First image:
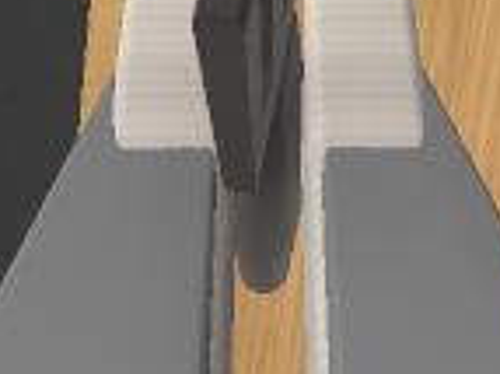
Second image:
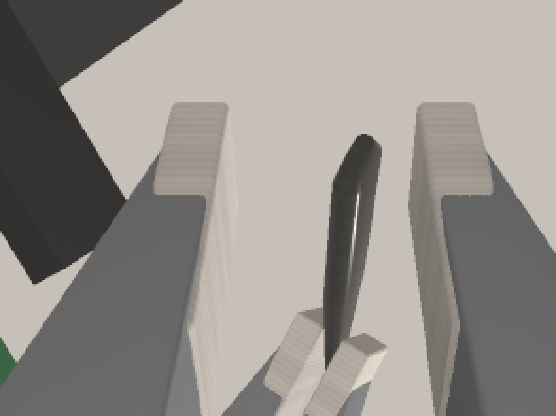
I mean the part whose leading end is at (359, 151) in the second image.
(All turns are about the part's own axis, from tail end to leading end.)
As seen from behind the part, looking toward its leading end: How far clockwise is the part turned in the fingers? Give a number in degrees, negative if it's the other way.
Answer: 11
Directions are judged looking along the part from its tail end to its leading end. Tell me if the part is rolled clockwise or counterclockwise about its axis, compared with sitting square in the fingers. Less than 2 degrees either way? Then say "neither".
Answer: Clockwise
